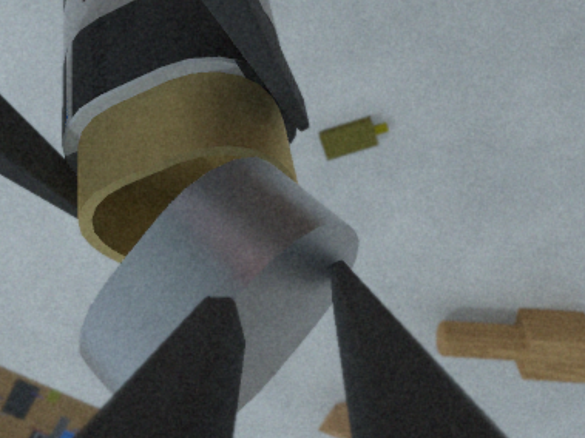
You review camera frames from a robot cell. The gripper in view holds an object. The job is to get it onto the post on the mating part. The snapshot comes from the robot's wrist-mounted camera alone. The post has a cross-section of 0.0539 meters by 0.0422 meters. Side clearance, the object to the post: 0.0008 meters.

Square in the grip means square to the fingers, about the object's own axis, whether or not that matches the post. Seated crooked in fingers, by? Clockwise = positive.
-23°
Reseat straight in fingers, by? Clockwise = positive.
+23°
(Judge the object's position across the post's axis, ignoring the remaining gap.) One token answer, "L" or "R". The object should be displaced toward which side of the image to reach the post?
R
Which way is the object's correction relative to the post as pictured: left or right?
Right
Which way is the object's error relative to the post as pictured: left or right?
Left
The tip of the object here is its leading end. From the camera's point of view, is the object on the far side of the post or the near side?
The near side
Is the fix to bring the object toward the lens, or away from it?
Away from the lens, 3 mm.
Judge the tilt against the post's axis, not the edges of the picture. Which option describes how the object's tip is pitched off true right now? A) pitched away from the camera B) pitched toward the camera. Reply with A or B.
A
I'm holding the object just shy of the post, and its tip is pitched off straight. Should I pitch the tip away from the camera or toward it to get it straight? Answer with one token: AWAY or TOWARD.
TOWARD
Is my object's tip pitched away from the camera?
Yes.
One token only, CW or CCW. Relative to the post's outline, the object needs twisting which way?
CW
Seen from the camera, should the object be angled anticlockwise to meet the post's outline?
No
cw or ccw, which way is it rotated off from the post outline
ccw
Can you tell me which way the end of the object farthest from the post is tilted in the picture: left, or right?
Right
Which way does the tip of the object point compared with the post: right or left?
Left
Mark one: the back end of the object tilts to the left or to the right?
right
